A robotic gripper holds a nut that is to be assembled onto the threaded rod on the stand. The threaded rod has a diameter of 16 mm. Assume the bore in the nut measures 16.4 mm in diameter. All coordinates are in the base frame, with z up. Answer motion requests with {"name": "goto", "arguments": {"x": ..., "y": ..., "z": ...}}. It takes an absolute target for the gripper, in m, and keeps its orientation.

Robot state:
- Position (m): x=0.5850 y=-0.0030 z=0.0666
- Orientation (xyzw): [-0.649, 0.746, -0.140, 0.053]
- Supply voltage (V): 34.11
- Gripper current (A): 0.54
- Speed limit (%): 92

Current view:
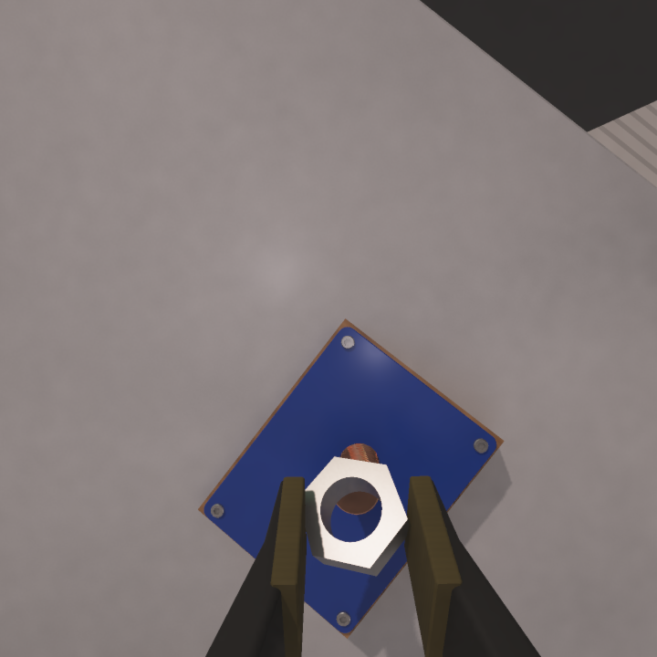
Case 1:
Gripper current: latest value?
0.54 A
